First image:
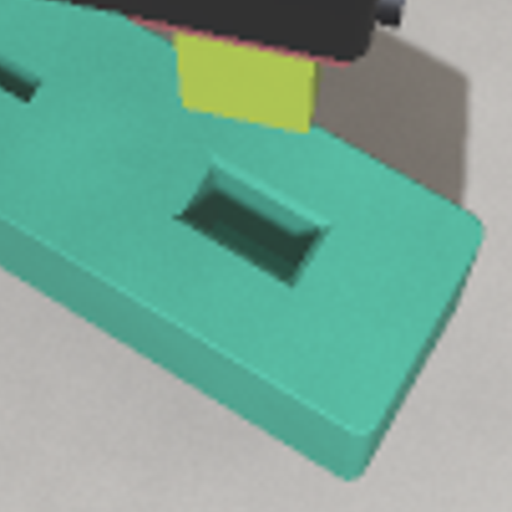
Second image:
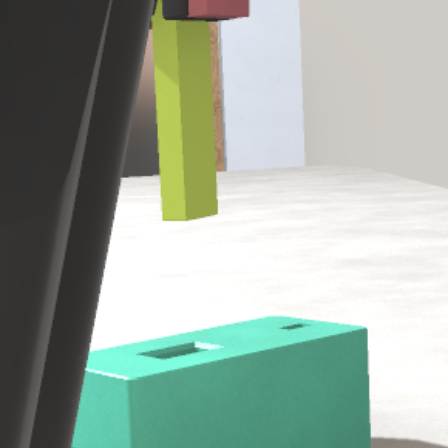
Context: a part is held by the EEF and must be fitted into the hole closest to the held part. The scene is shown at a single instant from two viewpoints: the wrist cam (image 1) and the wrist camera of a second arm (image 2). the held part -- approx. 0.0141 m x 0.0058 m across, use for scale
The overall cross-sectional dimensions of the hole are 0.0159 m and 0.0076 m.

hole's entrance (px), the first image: (251, 218)
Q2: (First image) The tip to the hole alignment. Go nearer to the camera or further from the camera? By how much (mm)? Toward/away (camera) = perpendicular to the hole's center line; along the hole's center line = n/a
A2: nearer, 4.0 mm
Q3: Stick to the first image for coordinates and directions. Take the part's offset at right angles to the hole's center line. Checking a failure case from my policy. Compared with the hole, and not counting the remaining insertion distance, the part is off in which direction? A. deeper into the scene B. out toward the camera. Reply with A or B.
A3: A
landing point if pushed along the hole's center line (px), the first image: (252, 188)
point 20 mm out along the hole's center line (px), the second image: (175, 261)
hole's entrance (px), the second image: (180, 350)
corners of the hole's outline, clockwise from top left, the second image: (141, 353), (195, 342), (218, 346), (164, 358)
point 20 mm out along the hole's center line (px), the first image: (250, 162)
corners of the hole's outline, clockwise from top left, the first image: (213, 161), (322, 225), (290, 277), (180, 212)
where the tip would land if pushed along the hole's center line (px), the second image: (197, 350)
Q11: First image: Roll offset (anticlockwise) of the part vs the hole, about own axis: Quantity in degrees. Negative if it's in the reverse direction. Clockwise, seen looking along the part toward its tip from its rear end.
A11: 19
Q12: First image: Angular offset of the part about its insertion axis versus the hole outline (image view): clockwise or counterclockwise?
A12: counterclockwise
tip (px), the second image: (190, 217)
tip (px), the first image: (251, 97)
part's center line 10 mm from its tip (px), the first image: (250, 60)
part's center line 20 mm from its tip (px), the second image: (186, 125)
